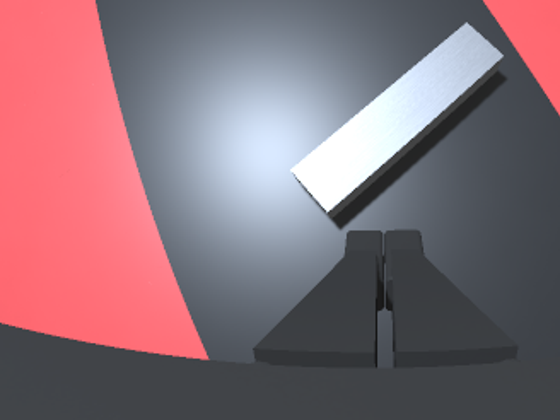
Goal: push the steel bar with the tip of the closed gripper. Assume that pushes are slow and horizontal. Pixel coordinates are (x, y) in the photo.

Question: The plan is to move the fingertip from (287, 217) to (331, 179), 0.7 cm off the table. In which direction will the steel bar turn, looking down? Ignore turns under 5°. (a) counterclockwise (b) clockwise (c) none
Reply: c
